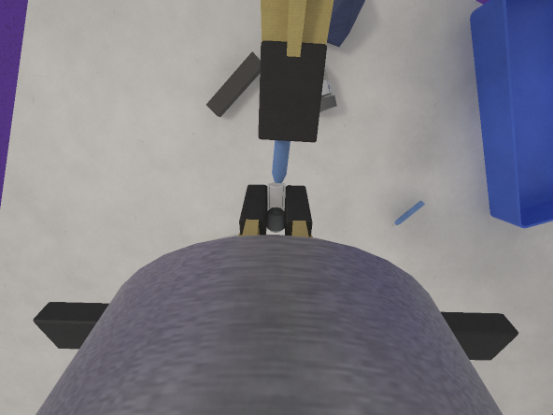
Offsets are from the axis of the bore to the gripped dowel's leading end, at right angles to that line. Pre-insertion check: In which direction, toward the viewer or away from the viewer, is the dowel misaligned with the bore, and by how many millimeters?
Toward the viewer, 9.9 mm
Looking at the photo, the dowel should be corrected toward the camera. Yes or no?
No
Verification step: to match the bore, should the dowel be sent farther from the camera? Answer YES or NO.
YES
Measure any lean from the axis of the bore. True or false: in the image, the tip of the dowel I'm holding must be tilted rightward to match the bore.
True
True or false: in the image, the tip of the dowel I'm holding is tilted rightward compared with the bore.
False
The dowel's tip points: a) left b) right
a
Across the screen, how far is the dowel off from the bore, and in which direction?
0.7 mm to the right
